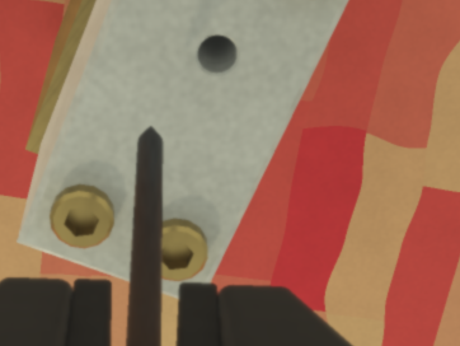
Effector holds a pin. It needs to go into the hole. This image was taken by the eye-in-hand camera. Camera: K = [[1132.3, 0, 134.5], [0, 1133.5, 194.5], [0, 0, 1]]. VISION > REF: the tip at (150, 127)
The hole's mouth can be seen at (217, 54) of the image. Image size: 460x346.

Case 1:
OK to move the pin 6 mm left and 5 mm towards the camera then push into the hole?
Not yet. That move goes the wrong way. Move the pin 6 mm right and 5 mm towards the camera. Then slide it straight in.
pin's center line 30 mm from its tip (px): (144, 326)
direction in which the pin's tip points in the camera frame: [0.03, -0.45, 0.89]
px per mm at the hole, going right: 11.9
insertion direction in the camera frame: [0.03, -0.44, 0.90]
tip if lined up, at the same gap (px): (219, 70)
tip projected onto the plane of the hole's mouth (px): (151, 110)
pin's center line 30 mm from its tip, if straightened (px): (144, 324)
